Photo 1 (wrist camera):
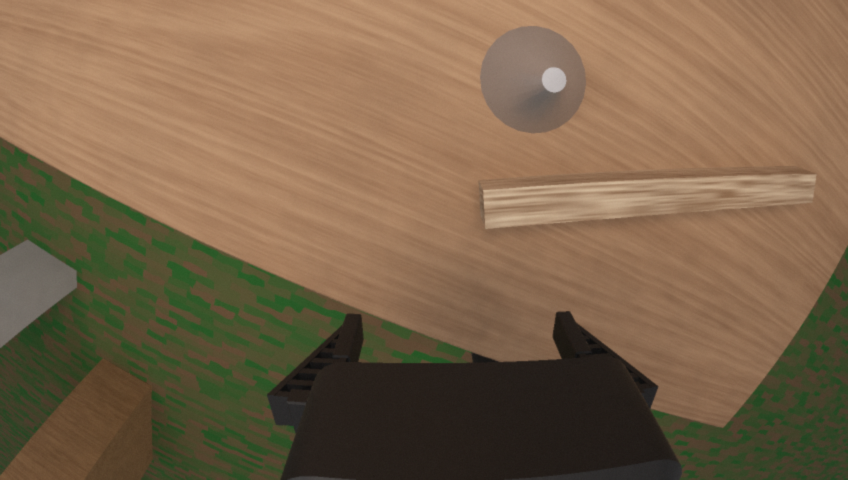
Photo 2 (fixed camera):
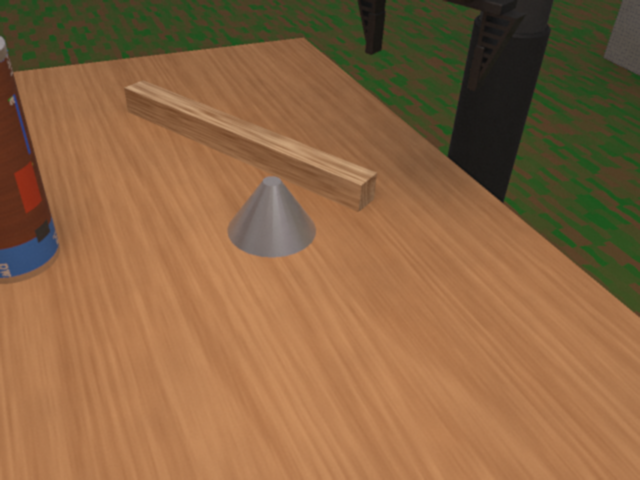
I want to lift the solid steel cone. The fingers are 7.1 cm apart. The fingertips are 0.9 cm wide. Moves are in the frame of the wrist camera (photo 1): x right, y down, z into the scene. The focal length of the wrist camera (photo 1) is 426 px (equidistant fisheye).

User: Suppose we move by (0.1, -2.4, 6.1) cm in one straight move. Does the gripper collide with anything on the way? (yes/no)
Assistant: no
